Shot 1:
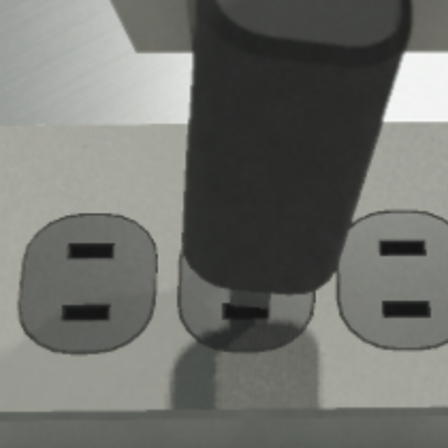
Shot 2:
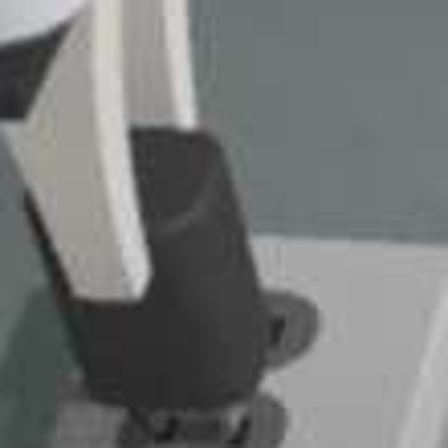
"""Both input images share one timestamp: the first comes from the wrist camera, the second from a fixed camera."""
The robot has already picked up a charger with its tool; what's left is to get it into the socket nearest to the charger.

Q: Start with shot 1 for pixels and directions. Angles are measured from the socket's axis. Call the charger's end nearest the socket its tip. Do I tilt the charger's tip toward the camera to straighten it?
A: Yes.
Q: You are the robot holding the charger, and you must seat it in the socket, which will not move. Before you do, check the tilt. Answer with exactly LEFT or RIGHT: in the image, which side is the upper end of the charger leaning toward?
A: RIGHT
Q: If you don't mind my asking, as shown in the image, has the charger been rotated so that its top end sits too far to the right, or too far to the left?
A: Its top end sits 8° too far to the right.
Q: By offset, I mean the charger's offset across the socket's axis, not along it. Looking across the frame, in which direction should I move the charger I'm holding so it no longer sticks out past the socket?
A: To the left.
